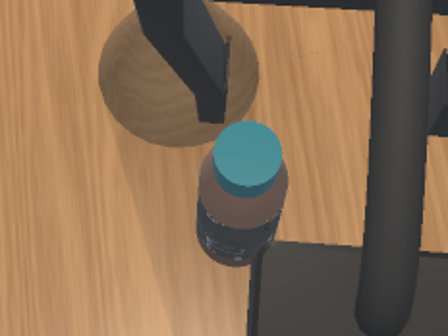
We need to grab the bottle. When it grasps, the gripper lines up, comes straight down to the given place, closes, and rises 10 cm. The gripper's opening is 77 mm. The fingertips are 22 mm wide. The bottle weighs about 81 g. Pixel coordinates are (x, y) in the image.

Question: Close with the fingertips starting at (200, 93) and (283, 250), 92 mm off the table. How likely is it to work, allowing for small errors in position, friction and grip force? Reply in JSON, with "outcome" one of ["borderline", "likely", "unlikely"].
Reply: {"outcome": "likely"}
